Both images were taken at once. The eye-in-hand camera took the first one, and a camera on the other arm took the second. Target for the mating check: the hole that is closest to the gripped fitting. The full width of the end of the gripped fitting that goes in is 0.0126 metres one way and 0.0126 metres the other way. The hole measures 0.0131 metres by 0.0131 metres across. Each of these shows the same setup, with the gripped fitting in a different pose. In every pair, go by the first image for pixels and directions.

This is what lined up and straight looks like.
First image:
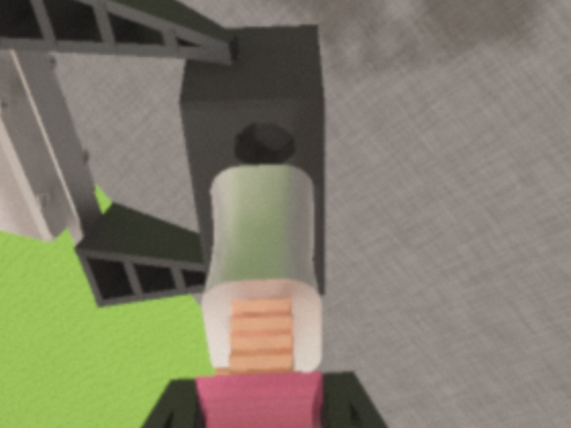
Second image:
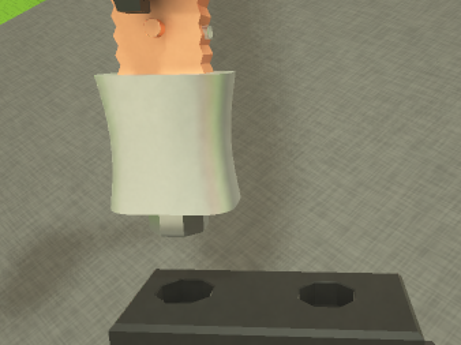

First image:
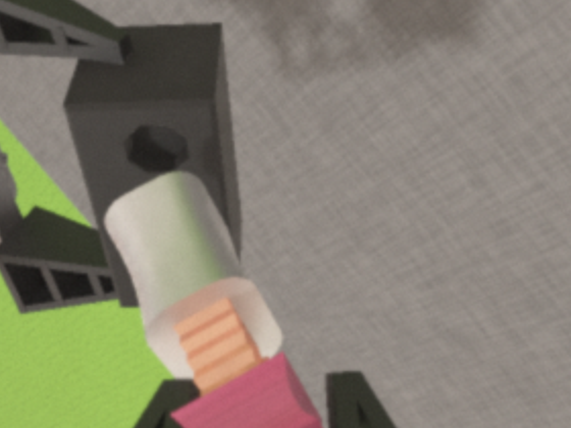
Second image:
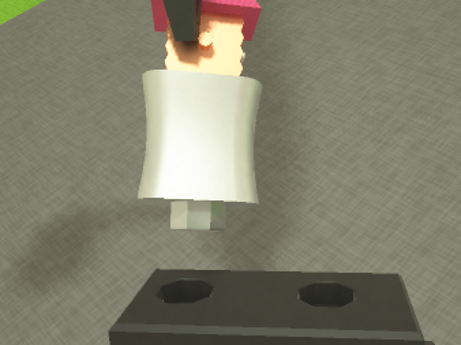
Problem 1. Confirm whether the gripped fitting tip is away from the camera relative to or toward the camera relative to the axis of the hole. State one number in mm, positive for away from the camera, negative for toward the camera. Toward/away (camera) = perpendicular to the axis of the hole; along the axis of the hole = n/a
3
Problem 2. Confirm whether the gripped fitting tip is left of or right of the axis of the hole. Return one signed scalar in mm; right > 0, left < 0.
3
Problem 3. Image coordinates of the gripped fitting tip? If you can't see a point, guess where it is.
(161, 209)
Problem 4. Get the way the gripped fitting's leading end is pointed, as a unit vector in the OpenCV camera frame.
[-0.41, -0.60, 0.69]
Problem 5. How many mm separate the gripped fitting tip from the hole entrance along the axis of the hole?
15 mm

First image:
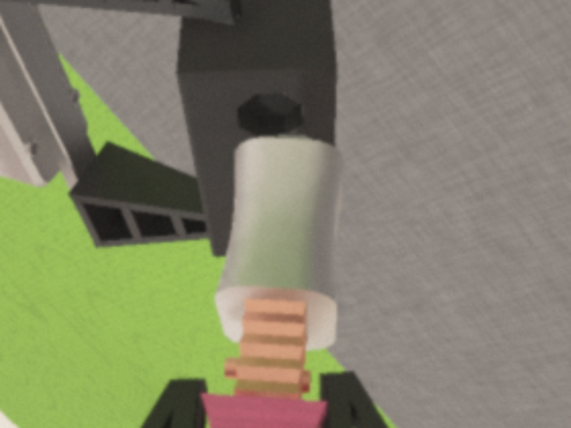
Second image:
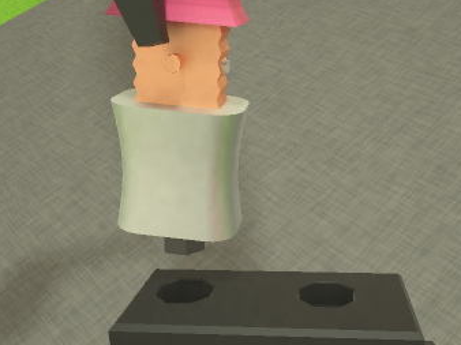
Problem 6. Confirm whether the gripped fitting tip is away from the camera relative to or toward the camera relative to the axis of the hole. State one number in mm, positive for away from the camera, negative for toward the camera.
-1
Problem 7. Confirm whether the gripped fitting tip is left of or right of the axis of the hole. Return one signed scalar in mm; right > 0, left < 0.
4
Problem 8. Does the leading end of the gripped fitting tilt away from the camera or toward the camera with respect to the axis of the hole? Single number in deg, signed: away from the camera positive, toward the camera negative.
-6
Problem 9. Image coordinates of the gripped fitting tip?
(293, 152)
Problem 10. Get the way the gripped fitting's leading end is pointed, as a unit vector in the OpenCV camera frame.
[0.07, -0.84, 0.54]
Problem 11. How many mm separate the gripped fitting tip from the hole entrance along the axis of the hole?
11 mm

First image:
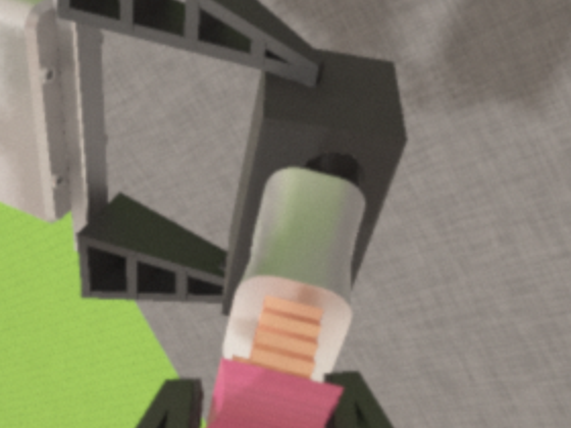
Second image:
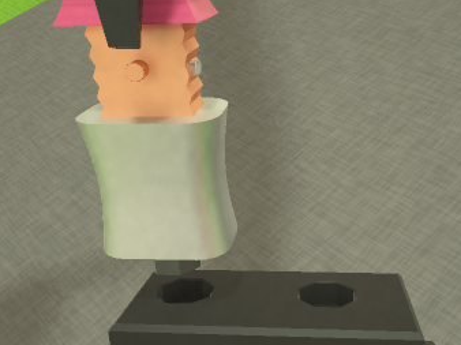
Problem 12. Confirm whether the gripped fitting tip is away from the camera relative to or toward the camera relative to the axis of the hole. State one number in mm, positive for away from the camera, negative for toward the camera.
-1
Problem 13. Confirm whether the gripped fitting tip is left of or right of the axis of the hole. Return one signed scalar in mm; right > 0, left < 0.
-5
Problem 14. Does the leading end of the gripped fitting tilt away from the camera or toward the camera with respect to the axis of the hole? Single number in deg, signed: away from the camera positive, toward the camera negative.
2
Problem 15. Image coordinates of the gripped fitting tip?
(311, 204)
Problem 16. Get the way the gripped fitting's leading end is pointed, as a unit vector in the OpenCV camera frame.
[0.14, -0.62, 0.77]
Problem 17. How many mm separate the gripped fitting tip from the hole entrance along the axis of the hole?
10 mm

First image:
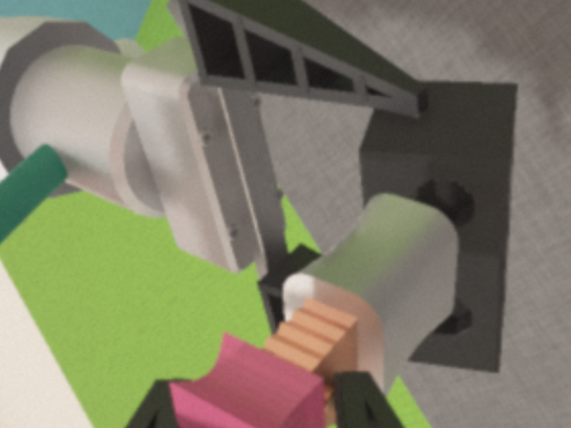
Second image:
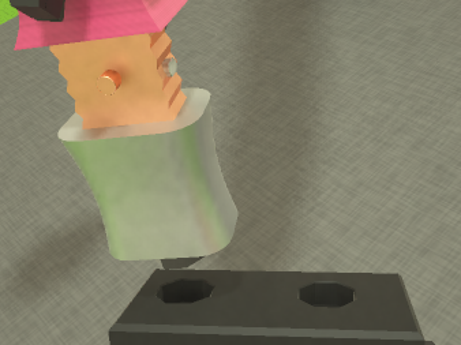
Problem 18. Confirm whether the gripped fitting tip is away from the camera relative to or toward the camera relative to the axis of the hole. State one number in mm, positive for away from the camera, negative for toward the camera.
1
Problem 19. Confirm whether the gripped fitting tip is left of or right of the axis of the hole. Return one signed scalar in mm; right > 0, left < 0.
-2
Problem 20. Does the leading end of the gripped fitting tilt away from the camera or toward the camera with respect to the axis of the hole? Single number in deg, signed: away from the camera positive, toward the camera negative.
3
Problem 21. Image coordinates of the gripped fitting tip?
(423, 242)
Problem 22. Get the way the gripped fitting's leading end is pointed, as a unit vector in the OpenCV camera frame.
[0.56, -0.45, 0.69]
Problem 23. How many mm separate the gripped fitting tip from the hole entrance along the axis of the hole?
11 mm

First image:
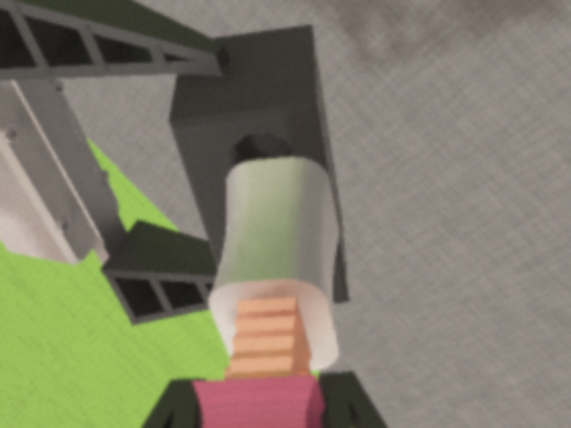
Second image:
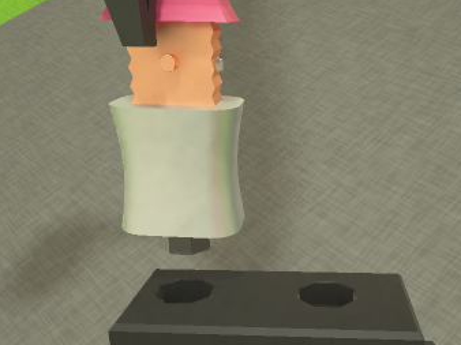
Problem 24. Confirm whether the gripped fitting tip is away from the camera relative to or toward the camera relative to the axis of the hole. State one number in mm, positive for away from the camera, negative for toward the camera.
-1
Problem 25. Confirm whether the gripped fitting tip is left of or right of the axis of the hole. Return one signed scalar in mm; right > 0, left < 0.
5
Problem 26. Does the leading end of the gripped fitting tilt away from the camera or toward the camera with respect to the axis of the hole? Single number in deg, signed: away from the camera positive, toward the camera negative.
-3
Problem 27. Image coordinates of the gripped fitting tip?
(286, 186)
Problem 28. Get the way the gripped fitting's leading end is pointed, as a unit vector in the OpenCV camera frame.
[0.04, -0.70, 0.72]
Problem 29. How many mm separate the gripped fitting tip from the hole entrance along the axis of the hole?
10 mm
